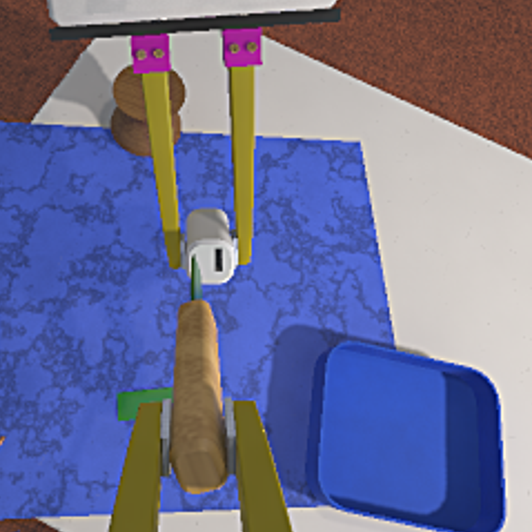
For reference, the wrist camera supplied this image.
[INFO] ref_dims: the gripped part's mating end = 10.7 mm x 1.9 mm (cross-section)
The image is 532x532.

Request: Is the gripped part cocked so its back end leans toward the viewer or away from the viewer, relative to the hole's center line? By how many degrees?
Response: 0.5 degrees toward
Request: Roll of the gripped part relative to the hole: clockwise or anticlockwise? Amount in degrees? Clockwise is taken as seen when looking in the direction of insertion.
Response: 16.4 degrees anticlockwise
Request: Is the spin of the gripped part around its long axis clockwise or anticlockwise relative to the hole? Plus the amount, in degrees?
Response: 16.4 degrees anticlockwise
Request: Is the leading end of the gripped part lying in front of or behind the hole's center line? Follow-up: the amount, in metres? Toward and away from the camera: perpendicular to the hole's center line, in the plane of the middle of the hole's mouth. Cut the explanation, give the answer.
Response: 0.0013 m in front
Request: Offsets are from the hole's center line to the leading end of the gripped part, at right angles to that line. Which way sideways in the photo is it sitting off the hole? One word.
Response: left
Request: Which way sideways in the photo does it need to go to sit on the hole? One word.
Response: right
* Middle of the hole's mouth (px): x=218, y=260
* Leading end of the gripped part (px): x=196, y=262
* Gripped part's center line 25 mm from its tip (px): x=196, y=285
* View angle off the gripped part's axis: 24.0 degrees
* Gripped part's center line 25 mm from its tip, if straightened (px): x=197, y=285
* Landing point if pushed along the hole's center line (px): x=196, y=259
